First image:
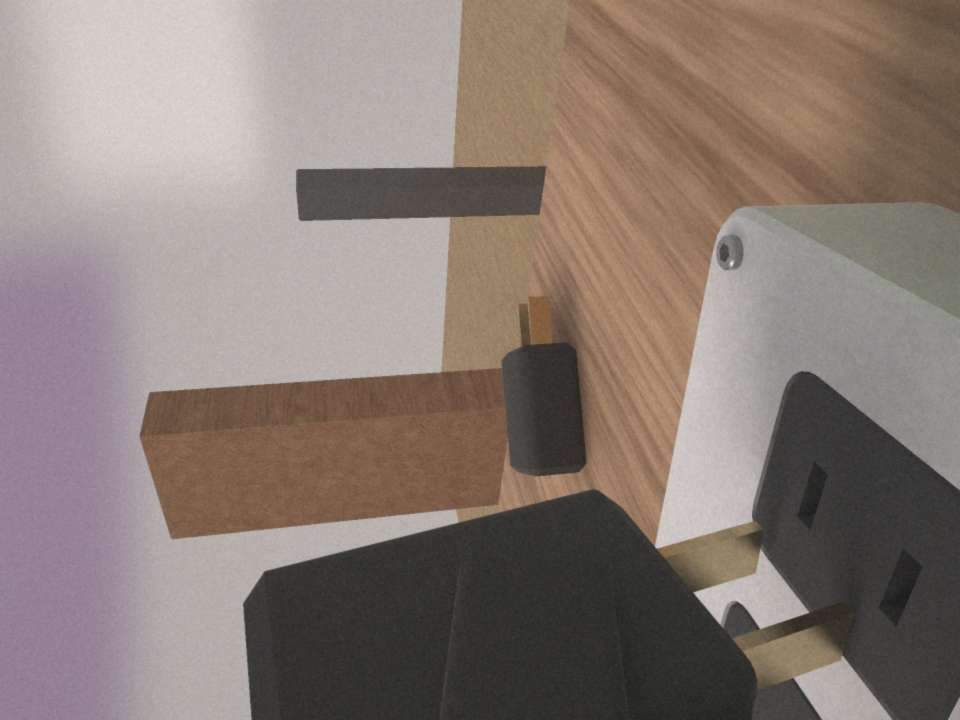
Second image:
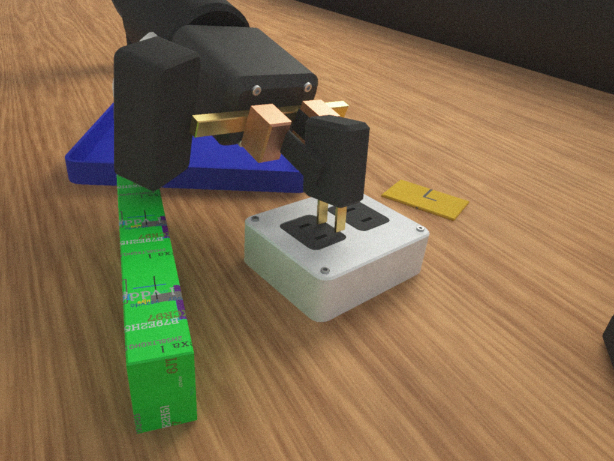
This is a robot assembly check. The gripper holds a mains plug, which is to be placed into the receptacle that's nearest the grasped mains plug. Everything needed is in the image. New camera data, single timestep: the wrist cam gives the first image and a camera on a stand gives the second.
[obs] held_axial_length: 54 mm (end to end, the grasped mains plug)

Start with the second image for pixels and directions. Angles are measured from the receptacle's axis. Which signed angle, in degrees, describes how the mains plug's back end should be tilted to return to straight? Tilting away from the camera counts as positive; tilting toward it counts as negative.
-7.6°
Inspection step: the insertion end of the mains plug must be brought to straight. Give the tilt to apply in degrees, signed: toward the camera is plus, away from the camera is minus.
-7.6°
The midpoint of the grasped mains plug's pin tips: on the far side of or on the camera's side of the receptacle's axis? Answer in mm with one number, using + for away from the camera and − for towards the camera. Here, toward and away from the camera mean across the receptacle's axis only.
4.1
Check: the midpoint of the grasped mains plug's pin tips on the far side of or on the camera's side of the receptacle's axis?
far side
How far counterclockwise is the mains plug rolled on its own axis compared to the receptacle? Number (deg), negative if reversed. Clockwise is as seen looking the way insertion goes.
2.1
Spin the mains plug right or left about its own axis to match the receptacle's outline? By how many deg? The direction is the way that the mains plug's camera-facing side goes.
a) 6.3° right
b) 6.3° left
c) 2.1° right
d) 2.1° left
d
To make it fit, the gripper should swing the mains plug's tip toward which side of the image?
Left
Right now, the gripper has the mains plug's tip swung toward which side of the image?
Right
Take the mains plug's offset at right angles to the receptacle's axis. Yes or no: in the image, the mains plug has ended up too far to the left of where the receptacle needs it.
No
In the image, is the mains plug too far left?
No
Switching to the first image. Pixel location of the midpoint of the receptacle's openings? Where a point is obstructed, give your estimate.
(852, 538)
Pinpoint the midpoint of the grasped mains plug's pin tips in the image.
(798, 585)
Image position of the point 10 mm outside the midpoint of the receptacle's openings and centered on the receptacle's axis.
(756, 550)
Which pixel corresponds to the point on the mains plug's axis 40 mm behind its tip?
(425, 704)
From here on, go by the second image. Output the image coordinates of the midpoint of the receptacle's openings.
(312, 231)
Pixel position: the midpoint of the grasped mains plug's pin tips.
(330, 227)
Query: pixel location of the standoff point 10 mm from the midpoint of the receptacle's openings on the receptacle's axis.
(314, 213)
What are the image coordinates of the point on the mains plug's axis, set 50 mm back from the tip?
(337, 128)
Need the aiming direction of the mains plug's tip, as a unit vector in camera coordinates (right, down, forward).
[-0.04, 0.92, 0.39]
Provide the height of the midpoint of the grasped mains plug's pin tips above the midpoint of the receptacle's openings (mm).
1.2 mm
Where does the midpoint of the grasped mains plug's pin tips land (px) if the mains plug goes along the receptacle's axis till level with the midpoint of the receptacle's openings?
(330, 229)
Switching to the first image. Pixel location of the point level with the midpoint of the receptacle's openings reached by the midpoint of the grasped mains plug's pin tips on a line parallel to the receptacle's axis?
(808, 583)
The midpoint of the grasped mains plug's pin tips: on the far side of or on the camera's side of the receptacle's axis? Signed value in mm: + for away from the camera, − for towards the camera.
8.8
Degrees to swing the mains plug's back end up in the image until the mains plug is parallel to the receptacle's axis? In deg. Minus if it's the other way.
7.8
